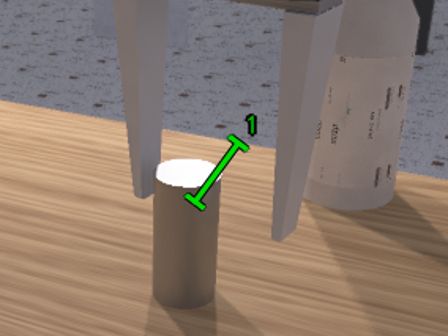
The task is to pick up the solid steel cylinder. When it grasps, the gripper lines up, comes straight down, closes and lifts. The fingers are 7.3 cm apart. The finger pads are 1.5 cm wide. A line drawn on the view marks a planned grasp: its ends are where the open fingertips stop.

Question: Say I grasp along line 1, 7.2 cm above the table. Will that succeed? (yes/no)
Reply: no
